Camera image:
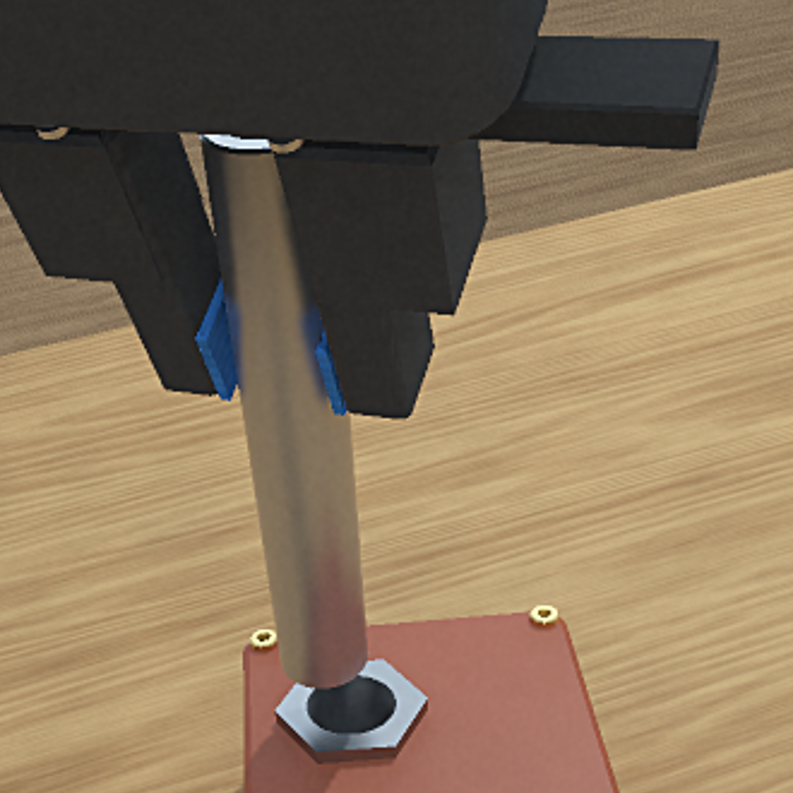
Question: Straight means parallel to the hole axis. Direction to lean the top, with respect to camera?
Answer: Away from the camera.

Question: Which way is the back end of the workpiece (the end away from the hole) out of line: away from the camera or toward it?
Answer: Toward it

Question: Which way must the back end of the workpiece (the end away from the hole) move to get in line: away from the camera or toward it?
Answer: Away from the camera

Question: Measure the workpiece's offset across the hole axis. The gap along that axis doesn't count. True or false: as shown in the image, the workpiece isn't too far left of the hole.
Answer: False

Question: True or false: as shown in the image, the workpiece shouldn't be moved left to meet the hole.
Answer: True
